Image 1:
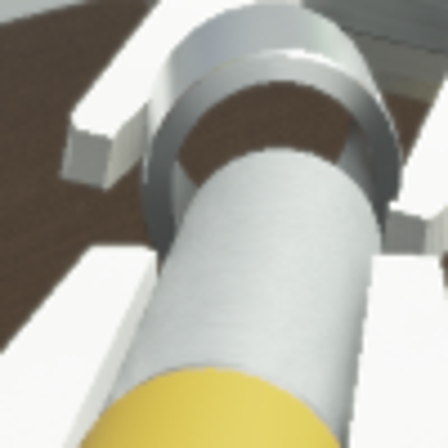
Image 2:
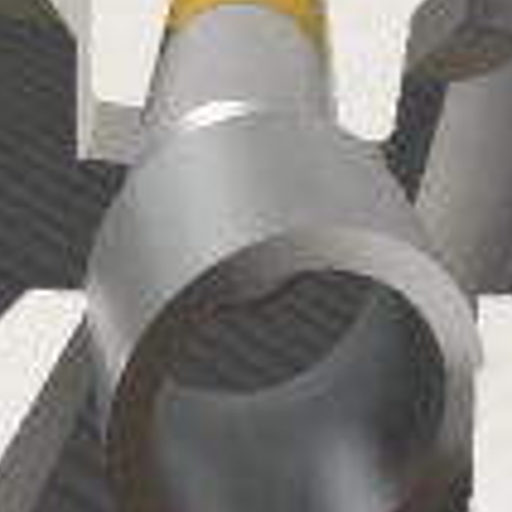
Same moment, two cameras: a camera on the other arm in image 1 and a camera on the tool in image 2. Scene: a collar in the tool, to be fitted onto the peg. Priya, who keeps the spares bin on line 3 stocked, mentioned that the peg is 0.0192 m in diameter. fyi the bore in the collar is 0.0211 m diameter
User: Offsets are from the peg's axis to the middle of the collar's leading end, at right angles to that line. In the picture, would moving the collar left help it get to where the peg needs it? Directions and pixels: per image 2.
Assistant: Yes
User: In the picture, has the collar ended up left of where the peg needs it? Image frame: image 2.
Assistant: No
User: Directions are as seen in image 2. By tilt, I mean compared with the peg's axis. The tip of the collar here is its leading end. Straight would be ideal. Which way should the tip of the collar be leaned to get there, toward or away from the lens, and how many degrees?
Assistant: Away from the lens, 4.6°
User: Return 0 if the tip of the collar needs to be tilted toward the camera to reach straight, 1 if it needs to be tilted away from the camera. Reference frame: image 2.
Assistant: 1
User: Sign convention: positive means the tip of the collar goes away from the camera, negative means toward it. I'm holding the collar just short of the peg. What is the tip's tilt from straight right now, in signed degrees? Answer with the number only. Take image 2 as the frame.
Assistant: -4.6
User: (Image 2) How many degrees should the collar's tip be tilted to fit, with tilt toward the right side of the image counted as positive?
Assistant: 10.5°
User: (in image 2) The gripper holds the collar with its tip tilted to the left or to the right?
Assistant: The tip is tilted to the left.
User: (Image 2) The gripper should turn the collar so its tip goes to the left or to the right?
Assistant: So the tip goes to the right.
